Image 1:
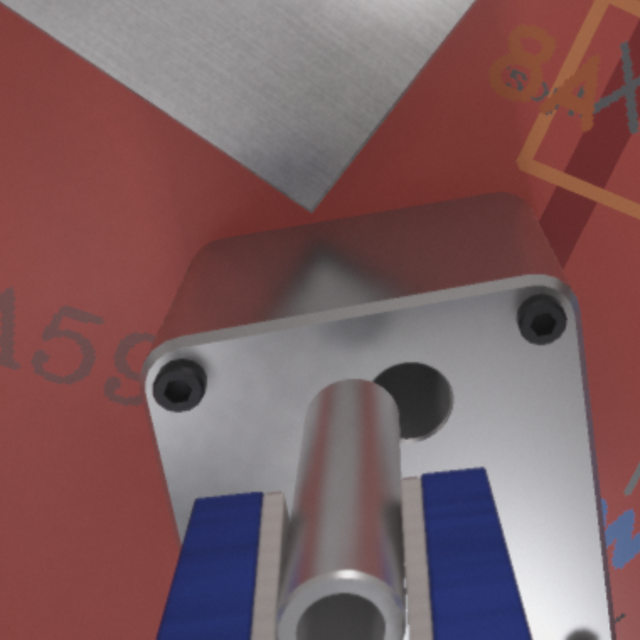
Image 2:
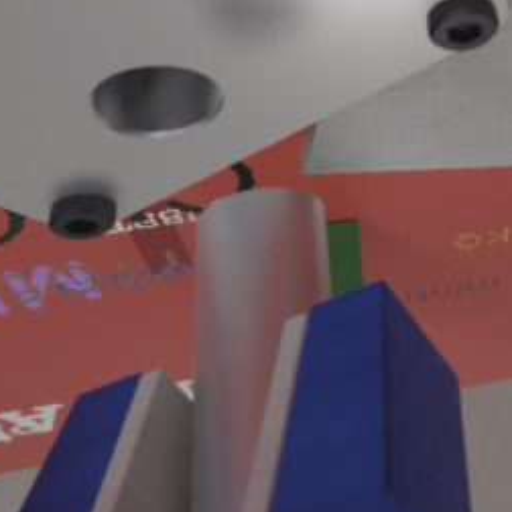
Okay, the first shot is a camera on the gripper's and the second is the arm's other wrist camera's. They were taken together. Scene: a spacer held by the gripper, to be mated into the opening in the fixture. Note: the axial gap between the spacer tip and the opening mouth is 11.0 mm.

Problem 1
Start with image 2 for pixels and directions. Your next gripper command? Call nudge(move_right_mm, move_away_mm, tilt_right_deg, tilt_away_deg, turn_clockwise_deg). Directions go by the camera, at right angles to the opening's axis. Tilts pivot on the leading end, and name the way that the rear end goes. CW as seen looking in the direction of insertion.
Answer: nudge(-9.1, -0.9, -1, 0, 0)

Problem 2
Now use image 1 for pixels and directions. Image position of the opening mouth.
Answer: (408, 403)

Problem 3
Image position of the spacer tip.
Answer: (352, 421)

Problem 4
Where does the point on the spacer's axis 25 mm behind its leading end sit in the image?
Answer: (341, 620)

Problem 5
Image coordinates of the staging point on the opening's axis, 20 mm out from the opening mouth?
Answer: (418, 526)

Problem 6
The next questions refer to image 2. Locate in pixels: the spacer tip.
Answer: (261, 218)

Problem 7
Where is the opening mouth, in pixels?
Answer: (157, 103)

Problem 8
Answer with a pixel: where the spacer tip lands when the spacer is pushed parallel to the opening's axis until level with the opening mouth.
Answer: (260, 104)

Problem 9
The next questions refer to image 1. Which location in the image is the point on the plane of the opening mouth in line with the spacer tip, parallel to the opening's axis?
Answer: (353, 364)

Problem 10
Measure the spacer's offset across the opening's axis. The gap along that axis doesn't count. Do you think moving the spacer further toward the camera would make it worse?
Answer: Yes
